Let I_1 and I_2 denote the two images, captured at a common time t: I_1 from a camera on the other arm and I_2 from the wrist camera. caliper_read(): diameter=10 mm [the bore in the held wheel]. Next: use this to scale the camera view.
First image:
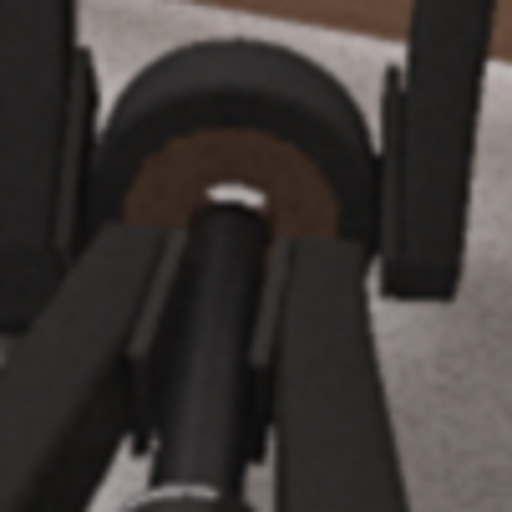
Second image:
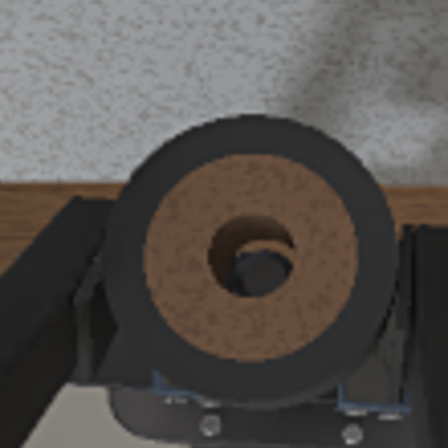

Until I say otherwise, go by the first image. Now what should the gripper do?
It's lined up and straight, so slide it straight on.
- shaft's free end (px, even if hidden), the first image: x=231, y=226
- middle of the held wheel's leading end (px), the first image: x=232, y=226
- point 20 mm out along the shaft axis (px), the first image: x=241, y=155
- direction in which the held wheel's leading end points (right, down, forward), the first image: [0.11, 0.48, -0.87]
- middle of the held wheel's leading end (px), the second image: x=265, y=277
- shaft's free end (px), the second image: x=264, y=278
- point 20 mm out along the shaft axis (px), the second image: x=247, y=249
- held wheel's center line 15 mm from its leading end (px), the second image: x=252, y=256
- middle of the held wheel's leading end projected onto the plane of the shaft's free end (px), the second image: x=265, y=277
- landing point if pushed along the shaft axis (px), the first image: x=232, y=227
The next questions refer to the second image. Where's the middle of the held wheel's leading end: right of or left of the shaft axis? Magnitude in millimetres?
right, 0.1 mm
